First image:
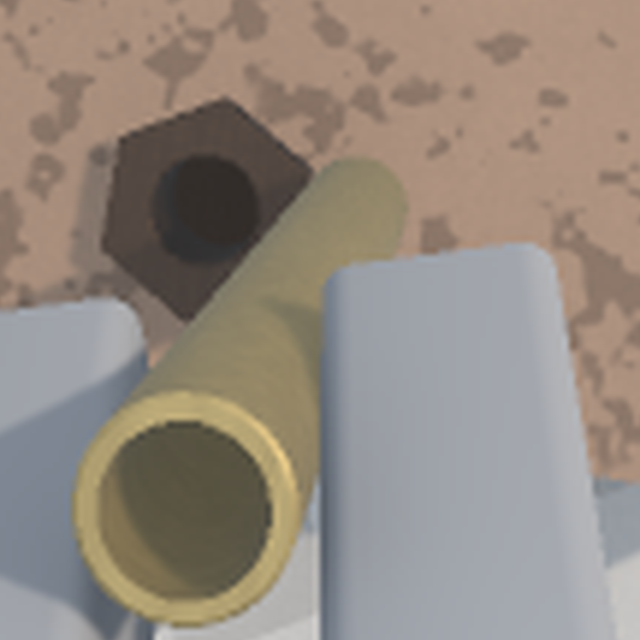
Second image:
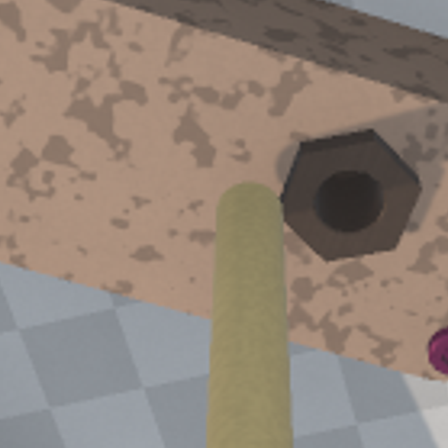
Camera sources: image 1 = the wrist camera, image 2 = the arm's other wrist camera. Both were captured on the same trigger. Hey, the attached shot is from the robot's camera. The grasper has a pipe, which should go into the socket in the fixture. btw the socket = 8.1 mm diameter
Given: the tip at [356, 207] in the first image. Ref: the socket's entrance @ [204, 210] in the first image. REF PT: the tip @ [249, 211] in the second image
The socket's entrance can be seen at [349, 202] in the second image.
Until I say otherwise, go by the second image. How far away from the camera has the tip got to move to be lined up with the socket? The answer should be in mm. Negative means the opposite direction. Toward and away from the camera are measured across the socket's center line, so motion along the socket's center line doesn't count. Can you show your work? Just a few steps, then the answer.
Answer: Tip at [249, 211], socket at [349, 202]
Gap along the axis ≈ 3.7 mm
Pushed straight in, it lands at [249, 195]
Its miss has a component of 14.1 px closer to the camera
Scale that way ≈ 7.6 px/mm
Offset = 14.1 / 7.6 = 1.9 mm
So: 1.9

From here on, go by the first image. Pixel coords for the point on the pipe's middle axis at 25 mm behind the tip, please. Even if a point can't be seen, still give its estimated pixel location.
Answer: [334, 246]

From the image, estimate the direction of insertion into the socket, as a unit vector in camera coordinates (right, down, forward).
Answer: [0.10, 0.10, 0.99]

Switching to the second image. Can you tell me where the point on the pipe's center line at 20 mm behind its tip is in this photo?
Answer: [249, 311]

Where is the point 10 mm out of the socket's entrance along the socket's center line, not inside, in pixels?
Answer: [355, 247]

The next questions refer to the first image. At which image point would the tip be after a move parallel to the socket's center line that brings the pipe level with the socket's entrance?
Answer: [359, 202]

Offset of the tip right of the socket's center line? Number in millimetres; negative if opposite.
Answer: 11.6

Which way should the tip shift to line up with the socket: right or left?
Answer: Left
